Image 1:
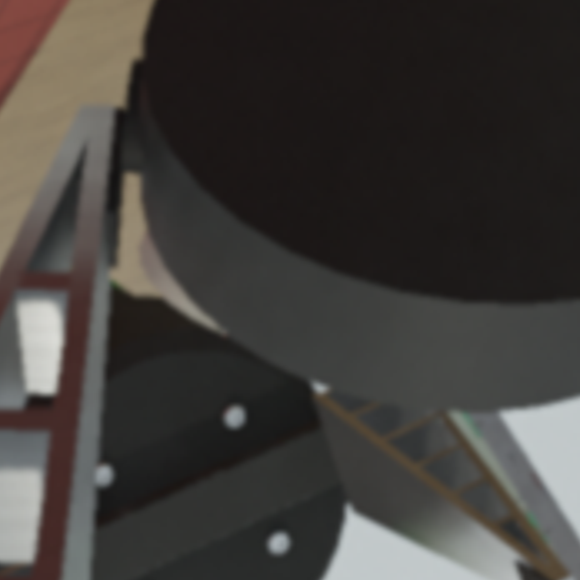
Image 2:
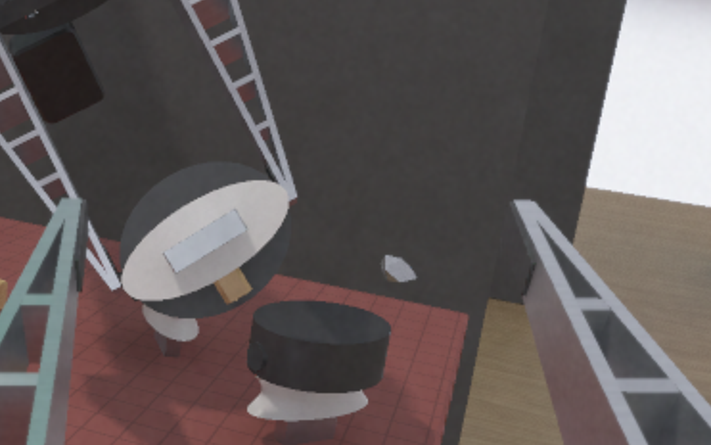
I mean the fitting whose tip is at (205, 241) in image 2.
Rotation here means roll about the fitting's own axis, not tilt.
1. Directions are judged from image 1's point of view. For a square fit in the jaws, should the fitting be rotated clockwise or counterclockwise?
counterclockwise
